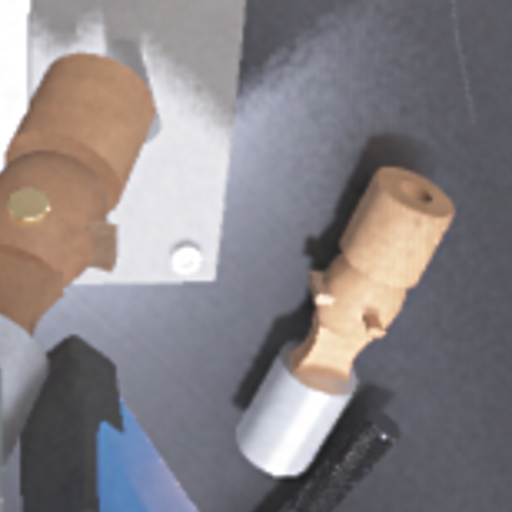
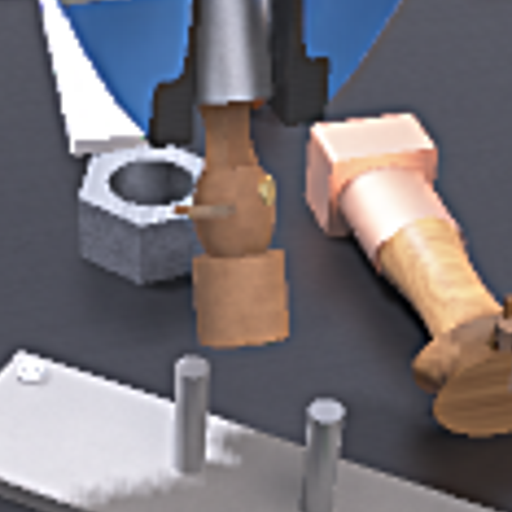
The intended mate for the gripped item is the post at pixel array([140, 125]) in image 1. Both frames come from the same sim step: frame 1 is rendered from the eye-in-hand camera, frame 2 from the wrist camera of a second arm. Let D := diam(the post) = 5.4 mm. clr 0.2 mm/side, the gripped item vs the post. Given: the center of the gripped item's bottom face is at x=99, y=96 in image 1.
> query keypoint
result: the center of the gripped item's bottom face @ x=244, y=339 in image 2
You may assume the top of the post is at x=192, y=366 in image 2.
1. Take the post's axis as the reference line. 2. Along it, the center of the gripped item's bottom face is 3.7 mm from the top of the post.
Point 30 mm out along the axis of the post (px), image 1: x=173, y=268
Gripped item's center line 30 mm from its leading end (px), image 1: x=4, y=294
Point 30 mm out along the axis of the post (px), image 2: x=197, y=203
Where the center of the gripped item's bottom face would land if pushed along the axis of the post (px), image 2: x=243, y=358
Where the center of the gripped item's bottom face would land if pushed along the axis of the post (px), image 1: x=96, y=82
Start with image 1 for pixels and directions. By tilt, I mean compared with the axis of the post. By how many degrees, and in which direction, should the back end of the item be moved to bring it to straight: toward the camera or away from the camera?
14°, toward the camera
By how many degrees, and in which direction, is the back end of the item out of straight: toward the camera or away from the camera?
14°, away from the camera
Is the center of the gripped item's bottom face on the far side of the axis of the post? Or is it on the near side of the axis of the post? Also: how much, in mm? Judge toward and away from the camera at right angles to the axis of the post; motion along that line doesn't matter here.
Near side, 7.3 mm
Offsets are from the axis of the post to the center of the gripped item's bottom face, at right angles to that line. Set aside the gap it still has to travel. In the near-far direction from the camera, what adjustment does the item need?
Move it farther from the camera.
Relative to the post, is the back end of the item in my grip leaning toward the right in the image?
No
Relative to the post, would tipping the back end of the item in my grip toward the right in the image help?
Yes
